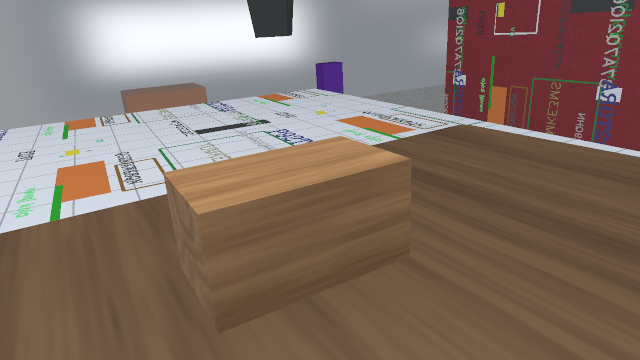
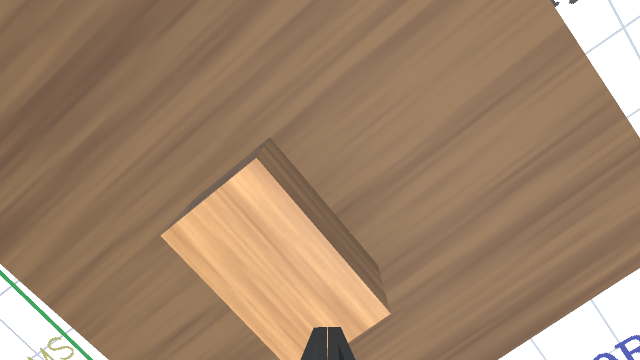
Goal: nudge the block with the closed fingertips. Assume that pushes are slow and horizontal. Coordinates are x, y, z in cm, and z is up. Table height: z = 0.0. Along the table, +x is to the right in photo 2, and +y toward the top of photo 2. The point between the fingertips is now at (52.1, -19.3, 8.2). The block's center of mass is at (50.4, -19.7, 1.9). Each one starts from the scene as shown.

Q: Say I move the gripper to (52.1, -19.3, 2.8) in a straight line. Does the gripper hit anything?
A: Yes

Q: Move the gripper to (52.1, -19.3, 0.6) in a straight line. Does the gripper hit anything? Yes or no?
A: Yes

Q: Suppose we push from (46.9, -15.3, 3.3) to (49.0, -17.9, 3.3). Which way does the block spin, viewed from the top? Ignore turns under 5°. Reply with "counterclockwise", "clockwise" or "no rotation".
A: no rotation

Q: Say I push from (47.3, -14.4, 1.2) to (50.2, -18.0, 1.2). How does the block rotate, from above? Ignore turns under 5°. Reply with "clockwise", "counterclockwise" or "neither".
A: clockwise

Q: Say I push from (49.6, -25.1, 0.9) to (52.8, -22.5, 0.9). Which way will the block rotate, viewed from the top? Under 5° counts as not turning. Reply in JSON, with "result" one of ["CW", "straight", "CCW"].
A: {"result": "CCW"}

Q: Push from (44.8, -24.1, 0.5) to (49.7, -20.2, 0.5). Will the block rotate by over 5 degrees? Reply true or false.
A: false

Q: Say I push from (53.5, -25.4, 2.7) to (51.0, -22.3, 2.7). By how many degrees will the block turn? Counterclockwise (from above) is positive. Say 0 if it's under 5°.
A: -10

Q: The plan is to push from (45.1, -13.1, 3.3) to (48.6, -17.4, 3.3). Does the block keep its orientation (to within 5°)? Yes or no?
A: Yes

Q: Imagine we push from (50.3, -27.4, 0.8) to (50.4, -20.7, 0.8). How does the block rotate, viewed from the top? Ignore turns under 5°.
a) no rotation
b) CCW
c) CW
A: b

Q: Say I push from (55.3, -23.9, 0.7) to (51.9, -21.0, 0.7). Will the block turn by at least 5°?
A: No.

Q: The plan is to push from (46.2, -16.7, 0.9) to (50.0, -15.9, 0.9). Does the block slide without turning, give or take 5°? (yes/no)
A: no

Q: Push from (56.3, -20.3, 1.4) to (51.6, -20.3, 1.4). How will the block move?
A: It slides, and turns clockwise by about 30° (seen from above).

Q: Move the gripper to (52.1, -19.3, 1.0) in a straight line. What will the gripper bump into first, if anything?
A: The block

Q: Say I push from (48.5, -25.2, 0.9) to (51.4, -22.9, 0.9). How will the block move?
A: It slides, and turns counterclockwise by about 20° (seen from above).

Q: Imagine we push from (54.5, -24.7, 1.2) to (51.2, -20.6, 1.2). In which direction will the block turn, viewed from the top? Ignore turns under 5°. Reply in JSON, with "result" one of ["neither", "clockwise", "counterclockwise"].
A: {"result": "neither"}

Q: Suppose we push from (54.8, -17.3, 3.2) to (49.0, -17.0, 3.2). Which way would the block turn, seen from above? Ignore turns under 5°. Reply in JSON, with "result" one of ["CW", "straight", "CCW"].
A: {"result": "CCW"}

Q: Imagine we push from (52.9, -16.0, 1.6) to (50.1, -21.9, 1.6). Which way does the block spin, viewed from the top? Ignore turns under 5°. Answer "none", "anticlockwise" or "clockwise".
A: clockwise
